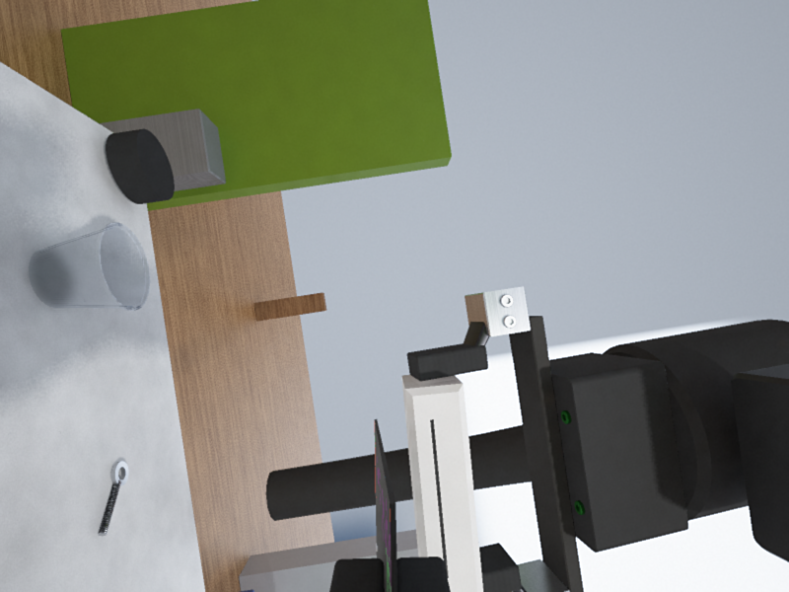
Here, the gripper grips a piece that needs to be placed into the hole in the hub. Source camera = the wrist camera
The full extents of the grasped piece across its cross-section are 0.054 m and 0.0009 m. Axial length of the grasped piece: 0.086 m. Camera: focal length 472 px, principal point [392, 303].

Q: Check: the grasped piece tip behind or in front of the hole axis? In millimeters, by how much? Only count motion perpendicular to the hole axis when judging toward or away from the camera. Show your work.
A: Leading end at [377, 504], hole at [439, 498]
Gap along the axis ≈ 10.6 mm
Pushed straight in, it lands at [377, 492]
Its miss has a component of 14.5 px toward the viewer
Scale that way ≈ 2.93 px/mm
Offset = 14.5 / 2.93 = 4.9 mm
=> in front, 4.9 mm
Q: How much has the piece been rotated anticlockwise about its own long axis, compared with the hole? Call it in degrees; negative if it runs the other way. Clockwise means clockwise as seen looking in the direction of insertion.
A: -4
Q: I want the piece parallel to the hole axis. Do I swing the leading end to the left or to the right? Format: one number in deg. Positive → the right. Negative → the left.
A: +3
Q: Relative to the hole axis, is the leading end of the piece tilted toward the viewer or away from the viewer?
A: away
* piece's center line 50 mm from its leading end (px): [384, 580]
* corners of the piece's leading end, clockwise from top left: [374, 423], [377, 423], [379, 589], [377, 589]
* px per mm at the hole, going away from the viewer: 2.9
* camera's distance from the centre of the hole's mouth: 17.6 cm
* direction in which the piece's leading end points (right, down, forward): [-0.07, 0.10, 0.99]
